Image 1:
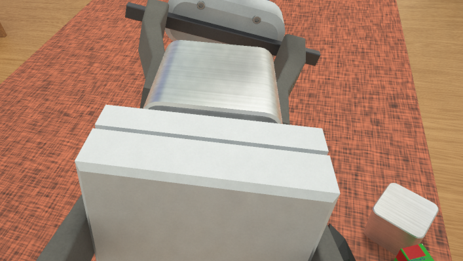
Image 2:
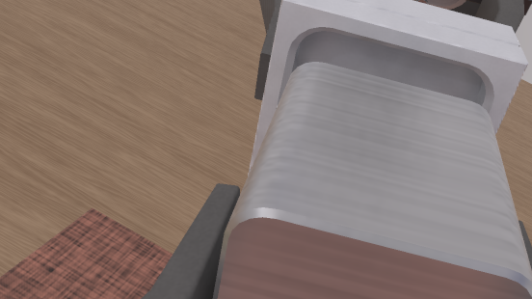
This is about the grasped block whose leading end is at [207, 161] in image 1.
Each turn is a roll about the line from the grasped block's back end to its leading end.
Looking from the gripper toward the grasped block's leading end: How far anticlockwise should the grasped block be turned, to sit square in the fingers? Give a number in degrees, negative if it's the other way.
9.9
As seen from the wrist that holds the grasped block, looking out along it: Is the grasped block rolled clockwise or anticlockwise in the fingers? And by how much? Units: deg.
clockwise, 9.9 deg
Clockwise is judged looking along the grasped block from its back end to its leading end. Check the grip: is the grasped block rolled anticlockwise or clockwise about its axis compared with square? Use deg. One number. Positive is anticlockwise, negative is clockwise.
-9.9
